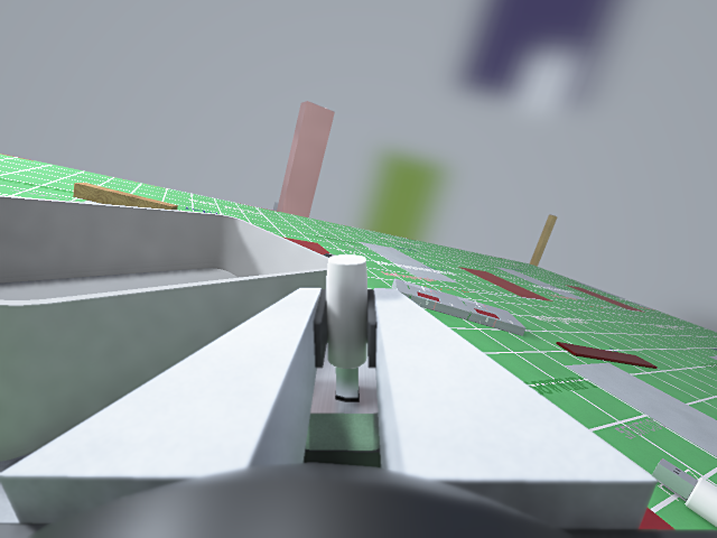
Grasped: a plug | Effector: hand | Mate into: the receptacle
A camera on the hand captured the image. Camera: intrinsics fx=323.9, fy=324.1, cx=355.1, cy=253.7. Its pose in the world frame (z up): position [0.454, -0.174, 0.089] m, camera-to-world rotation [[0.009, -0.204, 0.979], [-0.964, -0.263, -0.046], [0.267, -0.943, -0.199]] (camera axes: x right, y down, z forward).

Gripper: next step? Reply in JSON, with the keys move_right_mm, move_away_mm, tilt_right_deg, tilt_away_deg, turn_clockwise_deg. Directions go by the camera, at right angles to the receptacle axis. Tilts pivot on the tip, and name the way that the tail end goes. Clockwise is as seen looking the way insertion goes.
{"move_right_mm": 0.0, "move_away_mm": -0.3, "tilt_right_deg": 0, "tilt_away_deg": 0, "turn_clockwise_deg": 0}

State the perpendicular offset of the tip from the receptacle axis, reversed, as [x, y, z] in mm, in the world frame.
[-0.3, 0.0, 0.0]

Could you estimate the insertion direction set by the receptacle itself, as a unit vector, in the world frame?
[0.00, -0.27, -0.96]
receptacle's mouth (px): (347, 393)
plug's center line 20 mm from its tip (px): (347, 335)
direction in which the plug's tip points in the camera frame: [0.00, 0.98, 0.20]
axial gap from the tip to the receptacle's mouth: 1.1 mm
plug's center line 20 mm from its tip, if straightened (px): (347, 335)
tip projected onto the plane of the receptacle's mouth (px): (347, 393)
